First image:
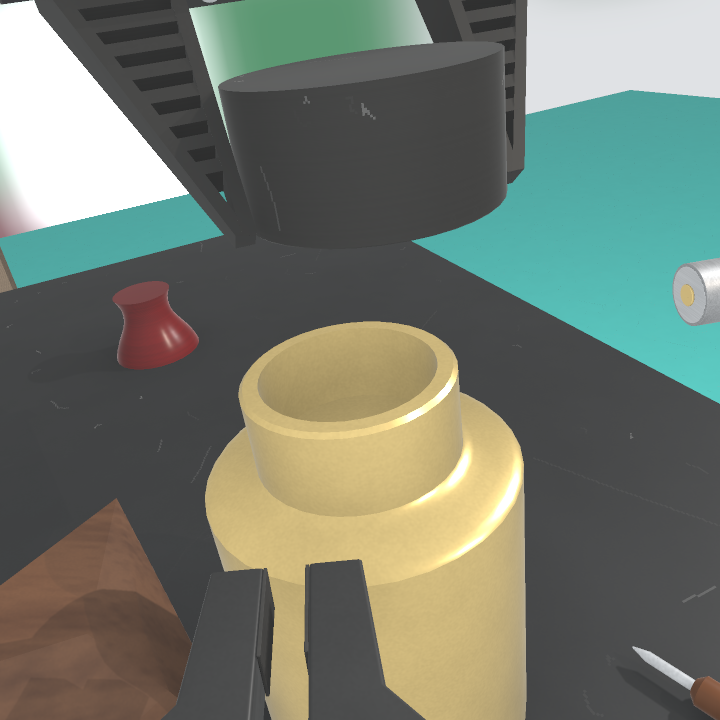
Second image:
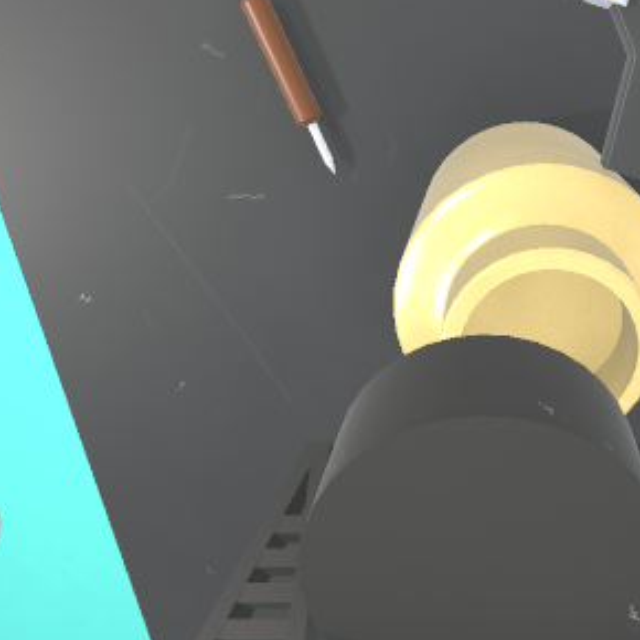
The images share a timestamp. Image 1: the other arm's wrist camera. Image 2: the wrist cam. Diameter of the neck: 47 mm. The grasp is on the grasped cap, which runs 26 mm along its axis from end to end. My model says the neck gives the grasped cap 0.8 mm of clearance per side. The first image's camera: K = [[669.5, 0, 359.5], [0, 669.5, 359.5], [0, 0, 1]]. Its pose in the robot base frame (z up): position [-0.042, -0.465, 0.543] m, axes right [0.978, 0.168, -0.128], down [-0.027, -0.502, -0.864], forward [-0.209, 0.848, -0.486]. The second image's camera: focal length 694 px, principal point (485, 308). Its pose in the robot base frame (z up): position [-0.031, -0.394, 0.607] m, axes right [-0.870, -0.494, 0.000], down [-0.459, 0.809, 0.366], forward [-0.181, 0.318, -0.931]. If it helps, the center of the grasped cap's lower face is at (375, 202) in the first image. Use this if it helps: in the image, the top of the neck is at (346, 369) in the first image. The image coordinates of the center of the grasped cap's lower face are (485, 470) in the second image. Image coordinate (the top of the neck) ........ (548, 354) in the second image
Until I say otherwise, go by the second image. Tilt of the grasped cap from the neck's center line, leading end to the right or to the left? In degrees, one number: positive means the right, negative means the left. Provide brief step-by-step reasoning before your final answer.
Leading end at (485, 470)
20 mm back along its center line: (485, 548)
If it were straight, that would be at (485, 548)
The difference has a component of 0.0 px to the left
At about 6.67 px/mm, that's 0.0 / 6.67 = 0.0 mm
Its tail end leans asin(0.0 / 20) = 0° that way
So: 0
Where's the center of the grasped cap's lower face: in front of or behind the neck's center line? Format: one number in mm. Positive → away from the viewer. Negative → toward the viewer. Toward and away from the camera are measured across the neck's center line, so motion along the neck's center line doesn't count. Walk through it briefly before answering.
The second image: leading end at (485, 470), neck at (548, 354)
The first image: leading end at (375, 202), neck at (346, 369)
Let g be the gap along the axis, d the offset away from the second image's camera, and s the offset to the right in the second image
s ≈ -14.3 mm
In the second image it looks 18.0 mm out along the axis: 0.43 g + 0.9 d + 0.1 s = 18.0
In the first image it looks 32.8 mm out along the axis: 0.87 g + 0.47 d - 0.17 s = 32.8
Solving: g = 31.3 mm, d = 6.6 mm
So: 6.6
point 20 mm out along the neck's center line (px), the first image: (333, 283)
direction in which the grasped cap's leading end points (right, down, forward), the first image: [0.13, 0.86, 0.49]
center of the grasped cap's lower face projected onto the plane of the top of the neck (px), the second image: (485, 386)
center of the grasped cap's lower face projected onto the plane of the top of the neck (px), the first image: (391, 338)
